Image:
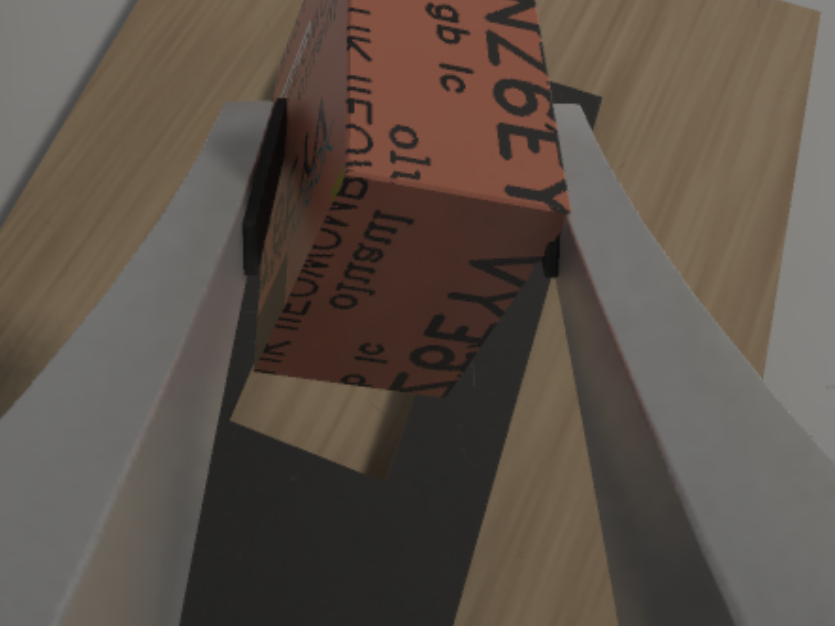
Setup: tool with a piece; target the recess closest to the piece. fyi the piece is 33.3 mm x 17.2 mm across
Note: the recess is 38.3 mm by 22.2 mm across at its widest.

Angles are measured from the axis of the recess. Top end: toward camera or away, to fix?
toward

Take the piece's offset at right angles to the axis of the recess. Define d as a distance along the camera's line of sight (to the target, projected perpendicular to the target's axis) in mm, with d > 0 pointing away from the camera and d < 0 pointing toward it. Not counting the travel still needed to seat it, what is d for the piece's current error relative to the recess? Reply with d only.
-9.4

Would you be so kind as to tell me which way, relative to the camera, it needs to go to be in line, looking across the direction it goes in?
Away from the camera

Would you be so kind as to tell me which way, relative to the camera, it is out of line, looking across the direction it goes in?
Toward the camera

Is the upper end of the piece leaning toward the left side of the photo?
No

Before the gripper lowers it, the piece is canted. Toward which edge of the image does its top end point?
Right

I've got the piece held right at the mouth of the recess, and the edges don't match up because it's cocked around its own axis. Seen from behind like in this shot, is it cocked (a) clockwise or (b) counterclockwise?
b

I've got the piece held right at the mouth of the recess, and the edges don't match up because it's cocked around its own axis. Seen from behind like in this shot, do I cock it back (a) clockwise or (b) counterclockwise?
a

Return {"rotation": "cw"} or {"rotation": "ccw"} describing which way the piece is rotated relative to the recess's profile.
{"rotation": "ccw"}
